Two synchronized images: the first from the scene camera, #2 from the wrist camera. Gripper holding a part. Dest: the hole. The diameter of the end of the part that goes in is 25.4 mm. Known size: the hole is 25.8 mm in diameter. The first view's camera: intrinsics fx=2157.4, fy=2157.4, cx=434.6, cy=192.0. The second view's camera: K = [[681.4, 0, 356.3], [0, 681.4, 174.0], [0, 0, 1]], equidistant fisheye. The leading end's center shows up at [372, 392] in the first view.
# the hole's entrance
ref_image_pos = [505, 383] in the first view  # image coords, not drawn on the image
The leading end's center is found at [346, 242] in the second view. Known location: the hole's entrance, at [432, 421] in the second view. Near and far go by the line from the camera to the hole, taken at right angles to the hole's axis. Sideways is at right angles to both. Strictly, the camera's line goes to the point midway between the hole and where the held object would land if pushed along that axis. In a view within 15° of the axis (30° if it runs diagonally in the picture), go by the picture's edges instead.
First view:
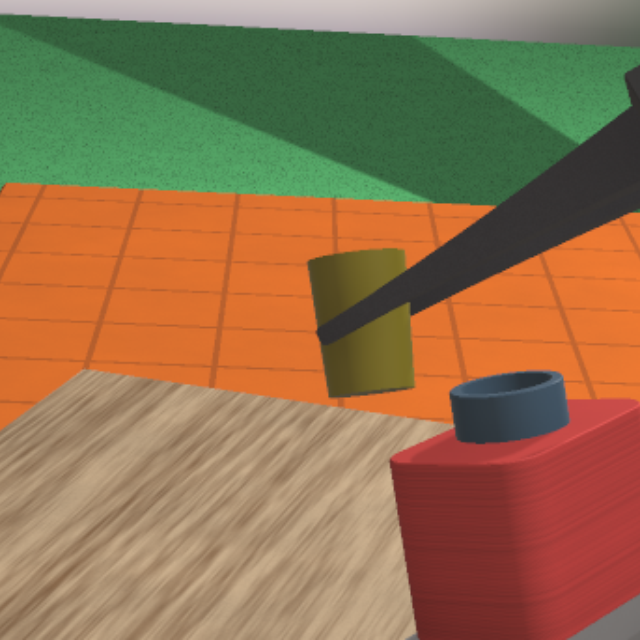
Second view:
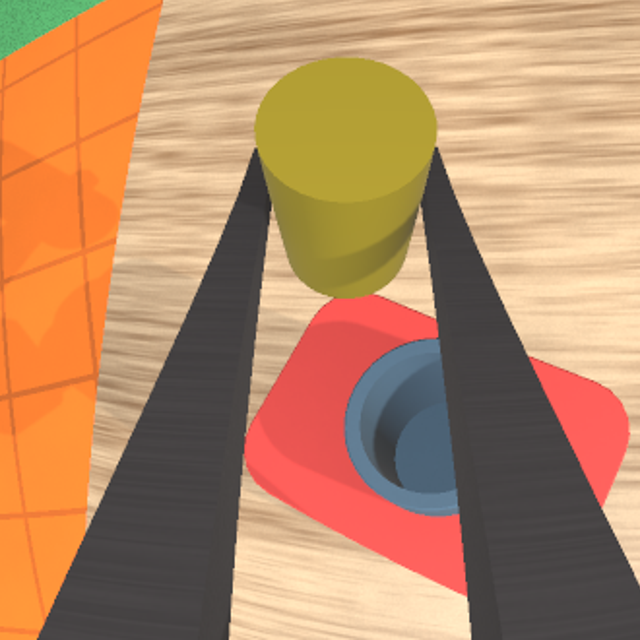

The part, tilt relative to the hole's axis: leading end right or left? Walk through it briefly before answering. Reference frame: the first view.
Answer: Leading end at [372, 392]
30 mm back along its center line: [359, 282]
If it were straight, that would be at [354, 283]
The difference has a component of 3.9 px right
At about 3.7 px/mm, that's 3.9 / 3.7 = 1.1 mm
Its back end leans asin(1.1 / 30) = 2° that way, so its leading end points left
Final answer: left
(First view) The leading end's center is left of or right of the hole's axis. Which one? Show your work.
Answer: Leading end at [372, 392], hole at [505, 383]
Gap along the axis ≈ 4.9 mm
Pushed straight in, it lands at [374, 410]
Its miss has a component of 133.6 px left
Scale that way ≈ 3.67 px/mm
Offset = 133.6 / 3.67 = 36.4 mm
Final answer: left
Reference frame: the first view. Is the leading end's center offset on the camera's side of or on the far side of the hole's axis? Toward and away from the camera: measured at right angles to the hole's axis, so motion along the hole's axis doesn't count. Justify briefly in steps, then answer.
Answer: The first view: leading end at [372, 392], hole at [505, 383]
The second view: leading end at [346, 242], hole at [432, 421]
Let g be the gap along the axis, d the offset away from the first view's camera, and s the offset to the right in the first view
s ≈ -36.4 mm
In the first view it looks 2.9 mm out along the axis: 0.98 g + 0.18 d + 0.01 s = 2.9
In the second view it looks 2.3 mm across the axis (right is positive): 0.95 d - 0.3 s = 2.3
Solving: g = 5.0 mm, d = -9.1 mm
Final answer: camera's side
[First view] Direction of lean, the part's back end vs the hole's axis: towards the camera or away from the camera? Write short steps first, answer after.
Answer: If it were straight, the part would be seen about 80° from end-on
It's seen about 93° from end-on
Its back end leans 93 - 80 = 13° away from the camera, so its leading end points towards the camera
Final answer: away
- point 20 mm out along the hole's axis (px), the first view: [494, 312]
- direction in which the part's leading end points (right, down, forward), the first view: [0.12, 0.98, -0.14]
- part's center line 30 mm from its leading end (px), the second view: [346, 152]
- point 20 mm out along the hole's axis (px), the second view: [416, 393]
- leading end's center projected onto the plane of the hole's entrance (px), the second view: [352, 253]
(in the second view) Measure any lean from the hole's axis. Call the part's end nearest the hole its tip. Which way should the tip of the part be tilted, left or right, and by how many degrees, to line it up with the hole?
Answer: Right, 12 degrees
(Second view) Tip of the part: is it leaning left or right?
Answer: Left.
